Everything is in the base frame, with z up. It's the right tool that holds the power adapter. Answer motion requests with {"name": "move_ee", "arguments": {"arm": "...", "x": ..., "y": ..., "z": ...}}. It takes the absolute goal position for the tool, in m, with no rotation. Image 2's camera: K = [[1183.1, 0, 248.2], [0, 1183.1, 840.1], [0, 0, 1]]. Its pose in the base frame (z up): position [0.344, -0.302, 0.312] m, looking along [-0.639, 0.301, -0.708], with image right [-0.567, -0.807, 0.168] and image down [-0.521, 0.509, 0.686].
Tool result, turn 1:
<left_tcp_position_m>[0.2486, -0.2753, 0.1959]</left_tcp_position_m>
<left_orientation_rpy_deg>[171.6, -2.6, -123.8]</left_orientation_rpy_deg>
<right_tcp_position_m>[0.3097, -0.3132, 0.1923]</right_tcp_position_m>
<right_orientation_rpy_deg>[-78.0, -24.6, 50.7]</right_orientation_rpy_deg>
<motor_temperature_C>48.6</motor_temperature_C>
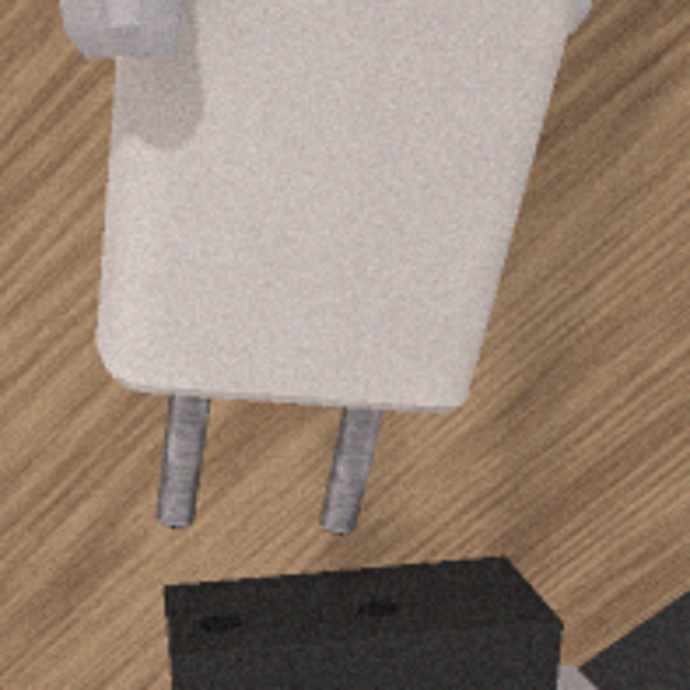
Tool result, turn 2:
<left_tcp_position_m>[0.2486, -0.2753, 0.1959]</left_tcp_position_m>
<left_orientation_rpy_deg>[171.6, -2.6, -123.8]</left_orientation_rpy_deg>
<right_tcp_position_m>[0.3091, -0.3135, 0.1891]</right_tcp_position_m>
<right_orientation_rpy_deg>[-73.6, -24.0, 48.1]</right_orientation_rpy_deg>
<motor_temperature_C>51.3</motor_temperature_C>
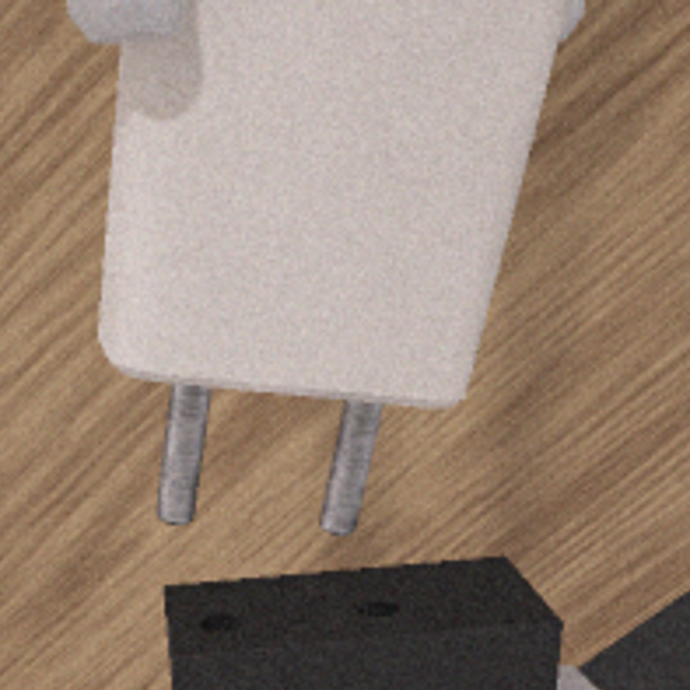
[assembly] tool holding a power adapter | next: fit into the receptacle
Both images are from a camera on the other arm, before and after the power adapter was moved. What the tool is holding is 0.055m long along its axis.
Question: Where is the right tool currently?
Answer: [0.3091, -0.3135, 0.1891]
